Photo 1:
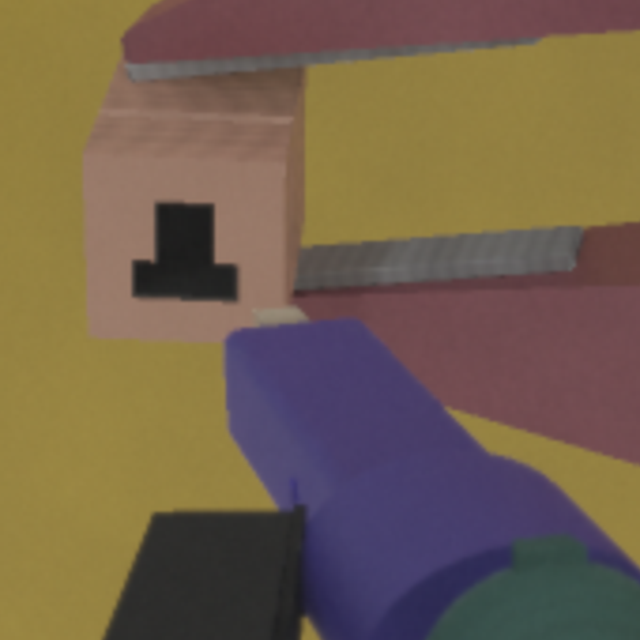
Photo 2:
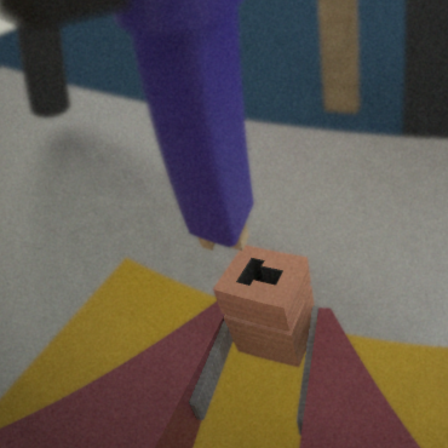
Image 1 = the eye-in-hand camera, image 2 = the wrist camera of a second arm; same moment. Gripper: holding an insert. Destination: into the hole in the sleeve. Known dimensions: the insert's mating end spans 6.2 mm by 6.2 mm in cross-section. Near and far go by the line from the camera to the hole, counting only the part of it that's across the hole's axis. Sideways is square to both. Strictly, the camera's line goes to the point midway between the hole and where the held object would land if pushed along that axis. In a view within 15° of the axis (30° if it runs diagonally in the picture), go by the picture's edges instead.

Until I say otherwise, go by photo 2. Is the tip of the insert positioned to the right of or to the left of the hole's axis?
left
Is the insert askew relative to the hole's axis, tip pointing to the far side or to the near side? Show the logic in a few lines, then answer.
If it were straight, the insert would be seen about 50° from end-on
It's seen about 31° from end-on
Its rear end leans 50 - 31 = 19° to the near side, so its tip points to the far side
Final answer: far side
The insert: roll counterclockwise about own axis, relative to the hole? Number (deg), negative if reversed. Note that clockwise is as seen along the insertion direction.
3
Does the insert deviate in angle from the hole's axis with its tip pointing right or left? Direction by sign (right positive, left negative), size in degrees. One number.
0
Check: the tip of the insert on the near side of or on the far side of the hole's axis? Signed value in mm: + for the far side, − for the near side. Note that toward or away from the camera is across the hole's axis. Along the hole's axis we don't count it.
-6.4
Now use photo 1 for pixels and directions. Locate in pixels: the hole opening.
(184, 251)
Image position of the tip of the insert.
(276, 353)
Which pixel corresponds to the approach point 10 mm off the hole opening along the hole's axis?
(168, 310)
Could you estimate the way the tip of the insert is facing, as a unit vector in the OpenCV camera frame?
[-0.28, -0.30, 0.91]
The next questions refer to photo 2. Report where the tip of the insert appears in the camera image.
(227, 238)
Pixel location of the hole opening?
(261, 273)
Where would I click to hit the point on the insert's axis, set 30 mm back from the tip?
(195, 88)
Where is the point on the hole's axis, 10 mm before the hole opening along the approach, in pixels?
(252, 236)
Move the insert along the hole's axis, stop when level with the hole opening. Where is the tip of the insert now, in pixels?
(245, 301)
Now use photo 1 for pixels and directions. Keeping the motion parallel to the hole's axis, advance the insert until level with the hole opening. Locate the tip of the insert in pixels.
(293, 257)
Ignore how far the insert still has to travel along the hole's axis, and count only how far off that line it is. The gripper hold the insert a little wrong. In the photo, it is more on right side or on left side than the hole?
Right side
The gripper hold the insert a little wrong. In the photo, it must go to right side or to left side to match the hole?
Left side
